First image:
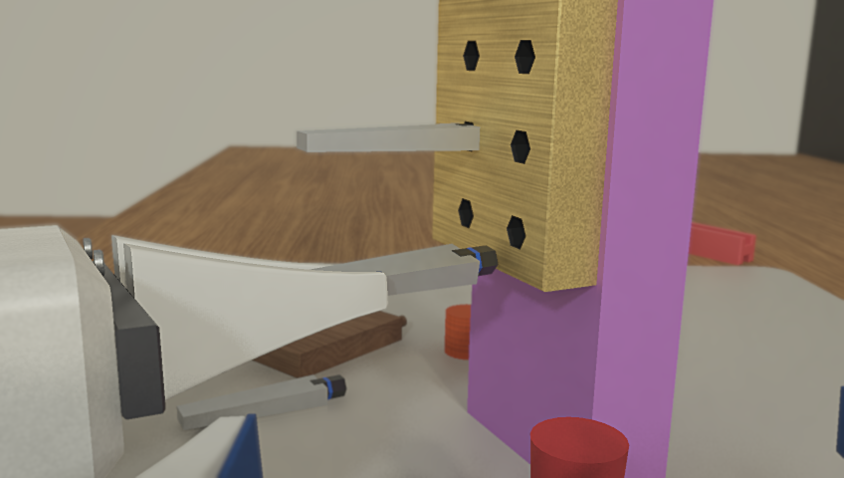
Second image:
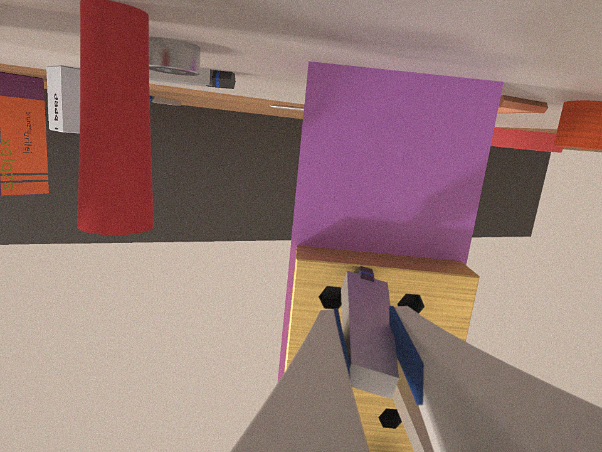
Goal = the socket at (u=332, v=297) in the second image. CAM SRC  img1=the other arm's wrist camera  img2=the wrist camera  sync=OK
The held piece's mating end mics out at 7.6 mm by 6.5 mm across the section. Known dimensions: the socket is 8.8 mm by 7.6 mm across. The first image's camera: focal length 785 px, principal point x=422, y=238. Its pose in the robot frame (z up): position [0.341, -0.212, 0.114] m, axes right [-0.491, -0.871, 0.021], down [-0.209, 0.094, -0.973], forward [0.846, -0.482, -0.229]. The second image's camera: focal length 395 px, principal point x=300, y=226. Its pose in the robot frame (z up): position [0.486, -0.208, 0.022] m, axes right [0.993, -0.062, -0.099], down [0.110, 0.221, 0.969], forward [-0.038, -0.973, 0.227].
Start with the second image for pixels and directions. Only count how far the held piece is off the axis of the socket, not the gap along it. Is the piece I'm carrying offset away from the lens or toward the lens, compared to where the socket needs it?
It's offset toward the lens.

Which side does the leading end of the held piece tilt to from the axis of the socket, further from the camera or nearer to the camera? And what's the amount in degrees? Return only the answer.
Further, 3°

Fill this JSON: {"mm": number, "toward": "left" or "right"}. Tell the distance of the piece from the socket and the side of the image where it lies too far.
{"mm": 11.2, "toward": "right"}

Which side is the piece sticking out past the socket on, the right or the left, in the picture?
right

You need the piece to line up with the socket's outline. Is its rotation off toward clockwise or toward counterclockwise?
It's off toward clockwise.

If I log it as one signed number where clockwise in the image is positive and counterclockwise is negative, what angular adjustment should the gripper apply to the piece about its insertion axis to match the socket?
-9°

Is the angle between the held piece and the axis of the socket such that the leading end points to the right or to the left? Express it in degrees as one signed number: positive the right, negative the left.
6

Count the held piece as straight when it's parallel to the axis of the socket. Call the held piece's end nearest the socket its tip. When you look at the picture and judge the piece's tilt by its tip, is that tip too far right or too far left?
The tip is too far right.
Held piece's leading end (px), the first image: x=489, y=259
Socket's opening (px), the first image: x=516, y=232
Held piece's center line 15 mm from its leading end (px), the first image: x=442, y=266
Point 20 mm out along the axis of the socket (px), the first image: x=444, y=239
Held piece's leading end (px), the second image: x=363, y=276
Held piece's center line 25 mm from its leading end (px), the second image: x=366, y=310
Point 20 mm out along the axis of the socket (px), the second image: x=337, y=327
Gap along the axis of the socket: 2.0 mm
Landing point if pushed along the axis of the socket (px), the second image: x=362, y=274
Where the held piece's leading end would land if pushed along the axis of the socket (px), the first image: x=496, y=258
